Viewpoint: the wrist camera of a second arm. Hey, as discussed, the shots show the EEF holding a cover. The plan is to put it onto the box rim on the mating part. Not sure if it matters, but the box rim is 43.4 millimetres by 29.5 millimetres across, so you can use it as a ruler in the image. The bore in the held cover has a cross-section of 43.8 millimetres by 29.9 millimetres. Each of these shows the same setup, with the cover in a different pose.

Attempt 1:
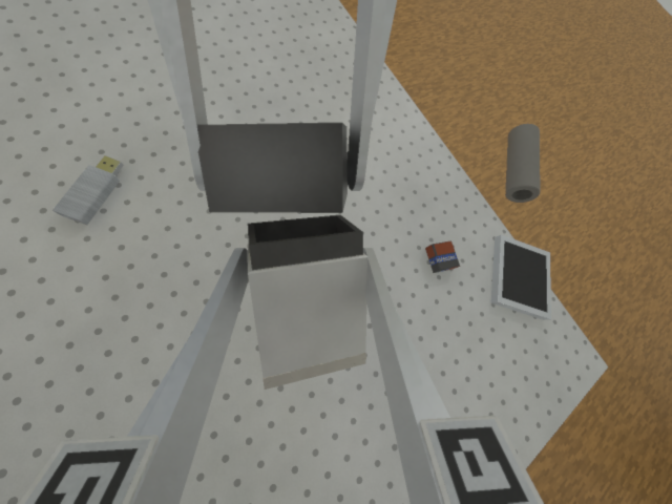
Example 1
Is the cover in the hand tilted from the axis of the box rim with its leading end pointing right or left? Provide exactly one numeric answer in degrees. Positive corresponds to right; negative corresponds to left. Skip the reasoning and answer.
0
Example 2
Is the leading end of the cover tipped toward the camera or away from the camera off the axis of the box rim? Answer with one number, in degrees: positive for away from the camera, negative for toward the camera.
0
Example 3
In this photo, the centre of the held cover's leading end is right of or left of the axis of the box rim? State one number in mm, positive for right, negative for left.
-5
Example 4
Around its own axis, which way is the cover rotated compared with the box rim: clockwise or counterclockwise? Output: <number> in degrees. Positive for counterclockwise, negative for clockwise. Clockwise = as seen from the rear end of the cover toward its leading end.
-22
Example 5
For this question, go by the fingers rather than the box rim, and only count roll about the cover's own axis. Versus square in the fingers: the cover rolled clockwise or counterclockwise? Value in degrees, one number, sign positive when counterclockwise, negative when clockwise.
-16
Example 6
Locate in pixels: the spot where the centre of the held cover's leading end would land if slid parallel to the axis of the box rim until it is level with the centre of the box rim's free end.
(288, 225)

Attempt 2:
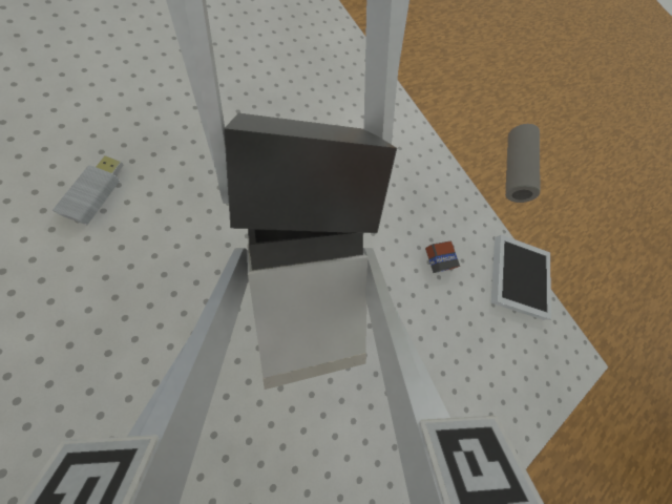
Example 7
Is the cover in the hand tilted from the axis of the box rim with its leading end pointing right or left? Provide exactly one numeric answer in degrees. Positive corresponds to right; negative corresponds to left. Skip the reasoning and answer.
-7
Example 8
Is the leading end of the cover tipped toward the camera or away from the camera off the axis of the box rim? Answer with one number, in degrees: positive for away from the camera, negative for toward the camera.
10
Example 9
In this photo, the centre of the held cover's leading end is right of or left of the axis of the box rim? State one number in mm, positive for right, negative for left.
1
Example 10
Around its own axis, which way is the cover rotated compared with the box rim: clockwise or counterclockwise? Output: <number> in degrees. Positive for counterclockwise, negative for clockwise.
-6
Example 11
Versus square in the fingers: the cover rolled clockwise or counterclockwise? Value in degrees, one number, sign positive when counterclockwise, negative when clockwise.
-7
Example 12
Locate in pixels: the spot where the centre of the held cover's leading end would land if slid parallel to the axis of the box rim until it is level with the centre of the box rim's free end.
(305, 232)

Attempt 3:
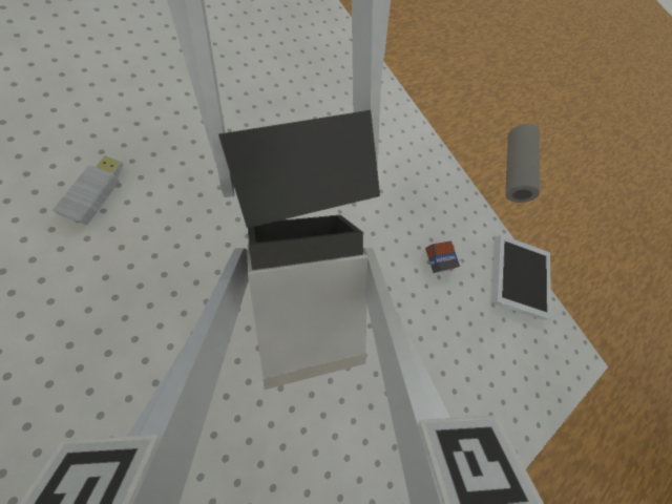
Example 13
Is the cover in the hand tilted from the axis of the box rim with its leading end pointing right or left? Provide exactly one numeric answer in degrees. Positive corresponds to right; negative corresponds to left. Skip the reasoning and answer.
9
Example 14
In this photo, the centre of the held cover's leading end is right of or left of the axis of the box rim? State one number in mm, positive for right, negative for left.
3
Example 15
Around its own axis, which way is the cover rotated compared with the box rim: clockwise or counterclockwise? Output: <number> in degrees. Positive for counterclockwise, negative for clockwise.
0
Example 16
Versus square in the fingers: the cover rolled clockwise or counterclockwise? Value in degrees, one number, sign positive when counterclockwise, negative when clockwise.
0
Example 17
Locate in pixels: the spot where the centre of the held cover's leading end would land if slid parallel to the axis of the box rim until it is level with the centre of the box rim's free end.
(308, 227)

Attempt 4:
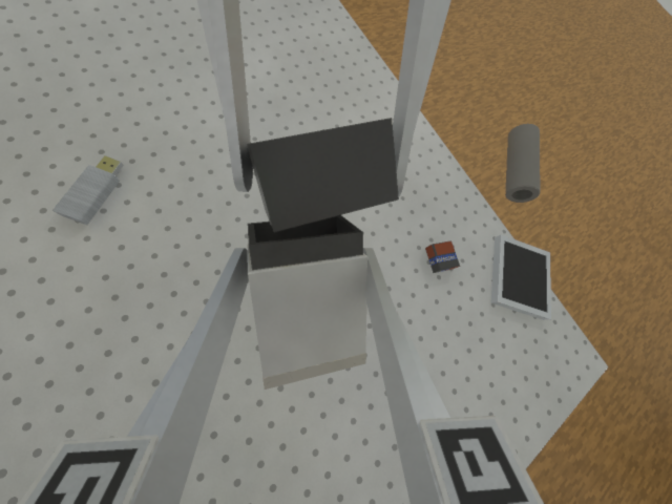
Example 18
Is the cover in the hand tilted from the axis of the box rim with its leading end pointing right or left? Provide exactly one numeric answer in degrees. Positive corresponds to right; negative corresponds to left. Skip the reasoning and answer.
9
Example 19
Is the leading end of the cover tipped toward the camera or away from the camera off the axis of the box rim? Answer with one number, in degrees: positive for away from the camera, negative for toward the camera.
1
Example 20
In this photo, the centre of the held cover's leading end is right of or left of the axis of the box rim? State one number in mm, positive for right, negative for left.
11
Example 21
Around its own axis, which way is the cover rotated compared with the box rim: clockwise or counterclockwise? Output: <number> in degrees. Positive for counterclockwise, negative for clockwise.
1
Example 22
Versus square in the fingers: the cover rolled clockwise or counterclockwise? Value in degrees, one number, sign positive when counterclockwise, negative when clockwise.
16
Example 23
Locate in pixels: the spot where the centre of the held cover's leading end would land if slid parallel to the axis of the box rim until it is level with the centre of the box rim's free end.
(327, 224)

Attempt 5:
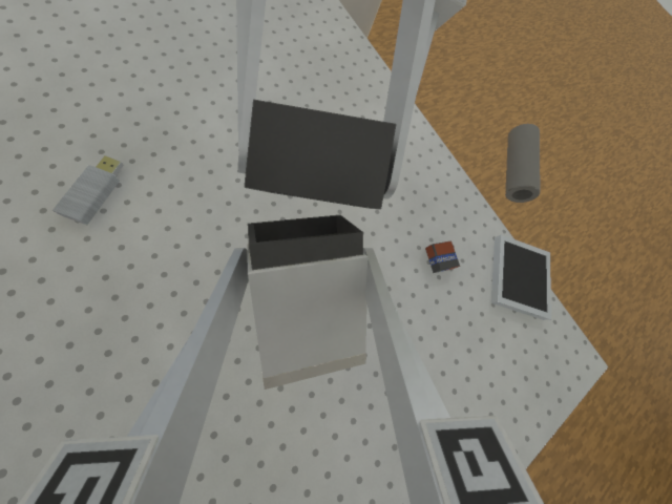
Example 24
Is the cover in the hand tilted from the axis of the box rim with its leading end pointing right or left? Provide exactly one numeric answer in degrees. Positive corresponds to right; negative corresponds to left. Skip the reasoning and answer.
-11
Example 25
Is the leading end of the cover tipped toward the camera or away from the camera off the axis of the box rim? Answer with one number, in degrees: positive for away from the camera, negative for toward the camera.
-12
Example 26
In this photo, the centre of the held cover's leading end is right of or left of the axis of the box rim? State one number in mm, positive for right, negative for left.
7
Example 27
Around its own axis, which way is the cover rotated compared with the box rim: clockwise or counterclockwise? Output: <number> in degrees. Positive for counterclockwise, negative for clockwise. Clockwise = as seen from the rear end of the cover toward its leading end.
-18
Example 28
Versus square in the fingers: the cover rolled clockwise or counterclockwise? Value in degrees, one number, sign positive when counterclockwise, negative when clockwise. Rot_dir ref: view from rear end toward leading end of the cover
-18
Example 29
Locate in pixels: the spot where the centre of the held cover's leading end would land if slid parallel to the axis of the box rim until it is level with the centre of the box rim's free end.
(317, 225)
